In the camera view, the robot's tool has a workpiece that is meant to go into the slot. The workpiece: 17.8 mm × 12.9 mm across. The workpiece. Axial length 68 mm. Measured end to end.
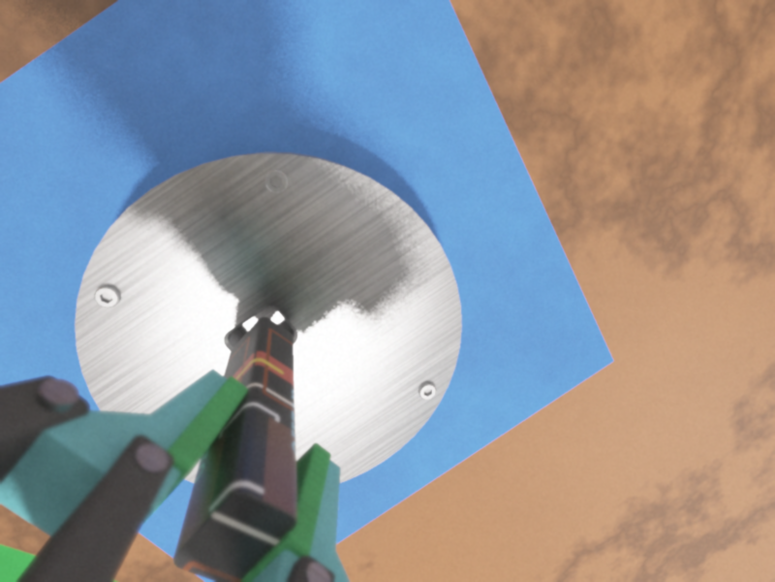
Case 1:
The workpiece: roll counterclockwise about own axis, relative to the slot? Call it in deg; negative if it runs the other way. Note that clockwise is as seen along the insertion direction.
+15
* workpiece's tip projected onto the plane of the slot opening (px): (263, 336)
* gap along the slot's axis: 0.73 cm
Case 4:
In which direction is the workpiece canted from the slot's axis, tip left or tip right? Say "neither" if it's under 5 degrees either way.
neither
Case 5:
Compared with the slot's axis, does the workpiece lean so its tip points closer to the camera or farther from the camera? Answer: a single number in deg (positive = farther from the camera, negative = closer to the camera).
-1
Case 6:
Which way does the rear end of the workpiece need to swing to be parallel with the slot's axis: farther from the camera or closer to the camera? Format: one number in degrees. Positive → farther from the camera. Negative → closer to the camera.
-1
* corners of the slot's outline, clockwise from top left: (223, 338), (271, 305), (298, 337), (251, 369)
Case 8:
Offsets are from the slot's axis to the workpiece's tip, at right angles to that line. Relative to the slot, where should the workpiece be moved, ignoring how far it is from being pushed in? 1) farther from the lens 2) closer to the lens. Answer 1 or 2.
1
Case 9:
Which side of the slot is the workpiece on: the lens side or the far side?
the lens side
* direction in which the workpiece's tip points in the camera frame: [-0.21, -0.34, 0.92]
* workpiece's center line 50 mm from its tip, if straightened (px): (241, 458)
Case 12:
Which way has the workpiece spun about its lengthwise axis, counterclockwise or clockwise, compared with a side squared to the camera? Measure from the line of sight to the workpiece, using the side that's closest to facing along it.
clockwise
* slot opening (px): (261, 338)
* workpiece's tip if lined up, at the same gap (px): (259, 348)
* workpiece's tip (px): (261, 346)
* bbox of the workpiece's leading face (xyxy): [226, 313, 297, 377]
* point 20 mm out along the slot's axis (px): (255, 368)
